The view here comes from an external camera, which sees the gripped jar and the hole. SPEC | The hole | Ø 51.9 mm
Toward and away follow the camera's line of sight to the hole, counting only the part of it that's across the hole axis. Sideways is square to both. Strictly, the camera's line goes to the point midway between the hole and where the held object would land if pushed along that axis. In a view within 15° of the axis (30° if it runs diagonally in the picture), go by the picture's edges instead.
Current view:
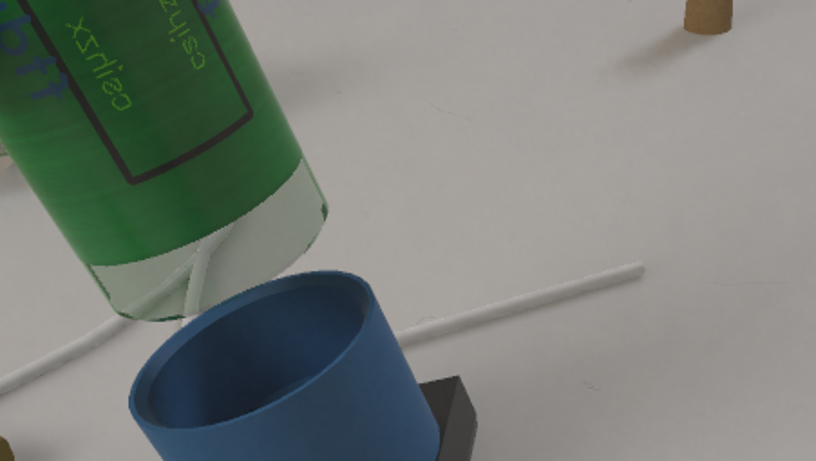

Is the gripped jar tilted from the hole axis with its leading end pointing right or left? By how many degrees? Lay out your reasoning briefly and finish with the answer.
Leading end at [224, 257]
50 mm back along its center line: [93, 30]
If it were straight, that would be at [93, 30]
The difference has a component of 0.0 px right
At about 5.49 px/mm, that's 0.0 / 5.49 = 0.0 mm
Its back end leans asin(0.0 / 50) = 0° that way
Answer: 0 degrees

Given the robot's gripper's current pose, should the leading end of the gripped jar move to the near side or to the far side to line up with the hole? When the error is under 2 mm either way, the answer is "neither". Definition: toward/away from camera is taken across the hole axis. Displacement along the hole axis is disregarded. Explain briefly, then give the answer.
Leading end at [224, 257], hole at [251, 345]
Gap along the axis ≈ 19.1 mm
Pushed straight in, it lands at [265, 329]
Its miss has a component of 7.4 px to the far side
Scale that way ≈ 1.94 px/mm
Offset = 7.4 / 1.94 = 3.8 mm
Answer: Near side

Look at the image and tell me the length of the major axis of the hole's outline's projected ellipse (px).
240 px

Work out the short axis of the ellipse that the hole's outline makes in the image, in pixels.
102 px

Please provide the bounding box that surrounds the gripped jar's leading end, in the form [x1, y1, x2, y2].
[124, 201, 322, 321]

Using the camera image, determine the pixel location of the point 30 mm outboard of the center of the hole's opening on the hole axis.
[182, 228]

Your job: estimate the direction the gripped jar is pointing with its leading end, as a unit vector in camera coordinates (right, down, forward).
[0.31, 0.75, 0.59]

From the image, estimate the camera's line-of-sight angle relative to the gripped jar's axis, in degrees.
69 degrees

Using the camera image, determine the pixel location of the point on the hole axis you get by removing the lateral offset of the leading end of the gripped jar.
[208, 273]
